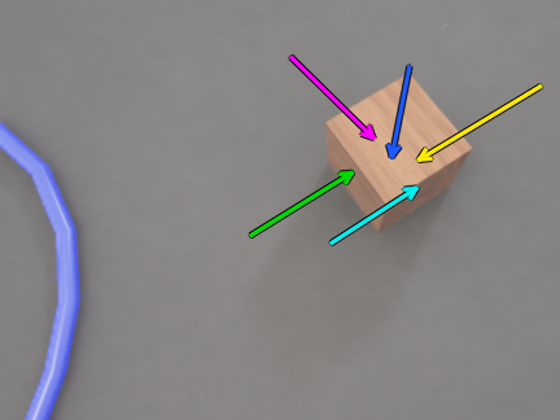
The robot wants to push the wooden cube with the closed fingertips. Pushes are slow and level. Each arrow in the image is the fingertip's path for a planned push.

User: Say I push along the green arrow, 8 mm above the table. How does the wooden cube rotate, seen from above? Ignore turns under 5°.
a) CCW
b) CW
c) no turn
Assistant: b
